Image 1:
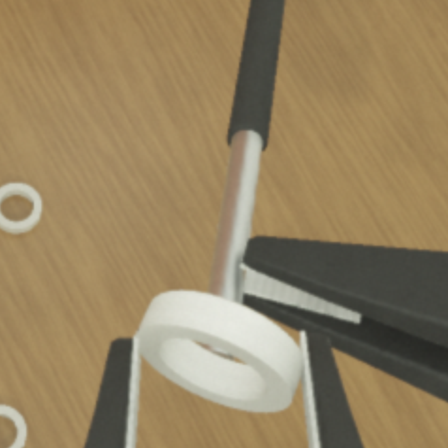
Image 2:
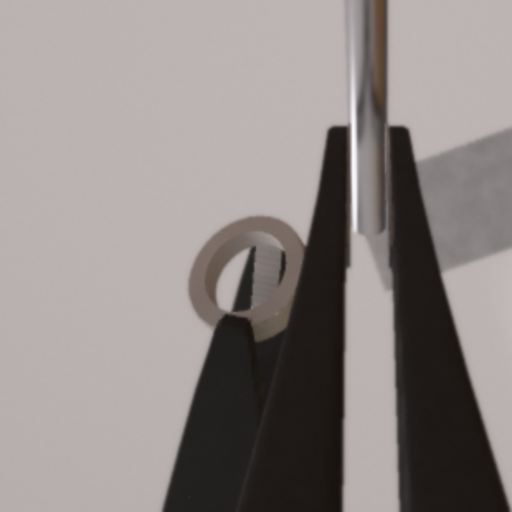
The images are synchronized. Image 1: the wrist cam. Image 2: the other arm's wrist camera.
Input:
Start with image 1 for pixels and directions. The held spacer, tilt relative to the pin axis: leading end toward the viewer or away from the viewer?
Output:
toward
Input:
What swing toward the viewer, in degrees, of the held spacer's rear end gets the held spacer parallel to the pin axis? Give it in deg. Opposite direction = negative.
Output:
14.2
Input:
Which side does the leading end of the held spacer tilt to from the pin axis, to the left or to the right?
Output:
right
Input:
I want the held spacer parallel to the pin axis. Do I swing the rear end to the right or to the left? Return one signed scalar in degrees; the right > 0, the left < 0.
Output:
13.9
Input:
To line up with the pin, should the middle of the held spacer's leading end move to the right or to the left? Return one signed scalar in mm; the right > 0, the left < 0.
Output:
-1.2
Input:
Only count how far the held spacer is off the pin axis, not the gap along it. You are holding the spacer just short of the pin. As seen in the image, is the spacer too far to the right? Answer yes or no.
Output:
Yes
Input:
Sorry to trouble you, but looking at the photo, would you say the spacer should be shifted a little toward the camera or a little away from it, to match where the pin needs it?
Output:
away
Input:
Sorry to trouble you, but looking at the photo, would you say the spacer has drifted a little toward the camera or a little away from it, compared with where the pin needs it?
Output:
toward
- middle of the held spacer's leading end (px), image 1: (226, 336)
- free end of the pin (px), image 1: (214, 362)
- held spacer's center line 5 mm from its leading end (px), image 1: (213, 366)
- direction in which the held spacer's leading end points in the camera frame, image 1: [0.37, -0.79, 0.49]
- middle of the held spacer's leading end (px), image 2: (245, 270)
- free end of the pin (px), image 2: (369, 222)
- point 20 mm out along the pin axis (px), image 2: (370, 295)
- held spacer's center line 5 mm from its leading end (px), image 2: (254, 282)
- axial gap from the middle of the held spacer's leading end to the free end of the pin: 12.7 mm
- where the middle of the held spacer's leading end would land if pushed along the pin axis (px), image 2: (238, 222)
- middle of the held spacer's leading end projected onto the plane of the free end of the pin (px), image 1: (235, 271)
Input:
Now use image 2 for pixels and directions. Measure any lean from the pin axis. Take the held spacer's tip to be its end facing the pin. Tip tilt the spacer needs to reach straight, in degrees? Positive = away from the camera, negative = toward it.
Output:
+11.7°
